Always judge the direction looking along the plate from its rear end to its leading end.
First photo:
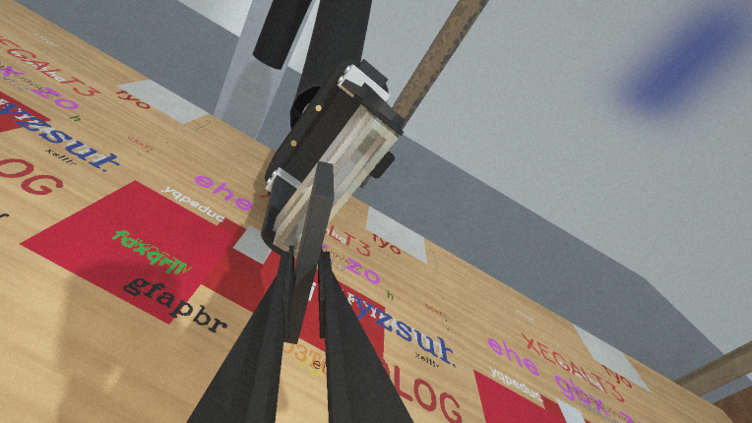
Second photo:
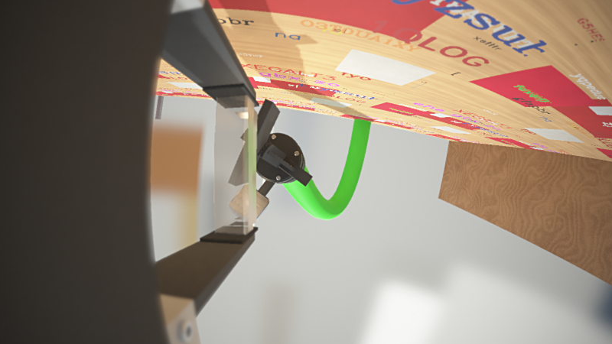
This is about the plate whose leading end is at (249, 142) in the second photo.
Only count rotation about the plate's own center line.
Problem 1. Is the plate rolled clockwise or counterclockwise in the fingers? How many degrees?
Clockwise, 12°
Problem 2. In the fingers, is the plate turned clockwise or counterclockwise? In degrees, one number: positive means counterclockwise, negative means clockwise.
-12
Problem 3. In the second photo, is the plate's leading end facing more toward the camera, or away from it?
Toward
